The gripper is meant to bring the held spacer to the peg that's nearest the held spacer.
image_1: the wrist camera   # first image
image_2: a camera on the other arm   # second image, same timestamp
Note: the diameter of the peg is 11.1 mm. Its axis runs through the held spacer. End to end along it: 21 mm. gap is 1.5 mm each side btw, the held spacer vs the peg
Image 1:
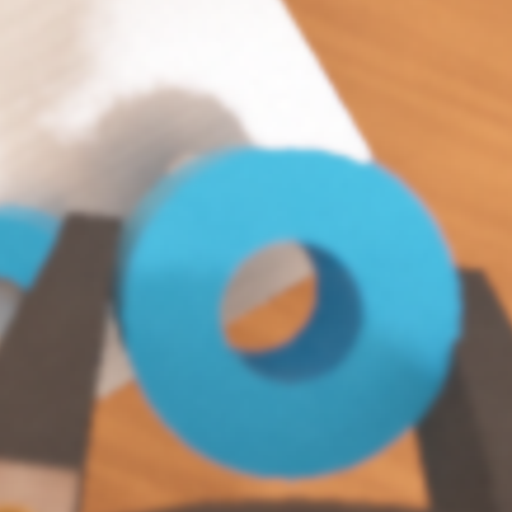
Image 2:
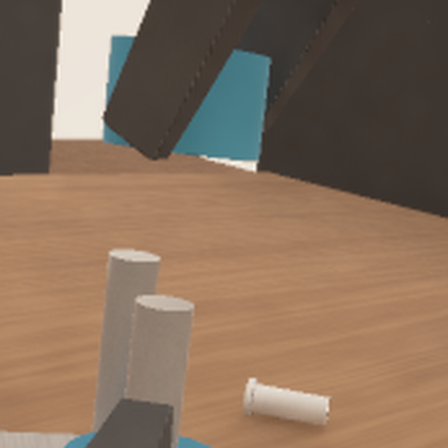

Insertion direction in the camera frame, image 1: [0.01, -0.10, 1.00]
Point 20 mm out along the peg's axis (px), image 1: x=222, y=228

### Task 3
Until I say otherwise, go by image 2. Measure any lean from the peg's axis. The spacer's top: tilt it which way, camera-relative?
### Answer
Toward the camera.

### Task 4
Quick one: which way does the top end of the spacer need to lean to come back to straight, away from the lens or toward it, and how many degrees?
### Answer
Toward the lens, 5°

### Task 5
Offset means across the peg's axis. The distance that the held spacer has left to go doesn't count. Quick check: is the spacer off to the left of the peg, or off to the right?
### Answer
It's off to the right.

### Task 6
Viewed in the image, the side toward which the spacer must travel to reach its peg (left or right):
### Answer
Left
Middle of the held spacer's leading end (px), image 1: x=255, y=288
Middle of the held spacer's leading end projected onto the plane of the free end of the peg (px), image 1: x=239, y=262
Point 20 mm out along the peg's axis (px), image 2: x=144, y=163
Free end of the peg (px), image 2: x=134, y=255
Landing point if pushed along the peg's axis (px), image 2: x=169, y=259
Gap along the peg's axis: 23.3 mm
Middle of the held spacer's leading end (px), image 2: x=181, y=151
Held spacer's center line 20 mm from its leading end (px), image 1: x=290, y=311
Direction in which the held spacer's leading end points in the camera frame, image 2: [-0.13, 0.96, 0.24]
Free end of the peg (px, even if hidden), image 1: x=212, y=213

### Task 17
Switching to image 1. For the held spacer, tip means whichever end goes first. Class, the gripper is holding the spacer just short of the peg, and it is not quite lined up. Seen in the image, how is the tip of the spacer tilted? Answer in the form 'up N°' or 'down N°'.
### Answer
down 2°

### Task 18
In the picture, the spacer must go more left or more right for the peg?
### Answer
More left
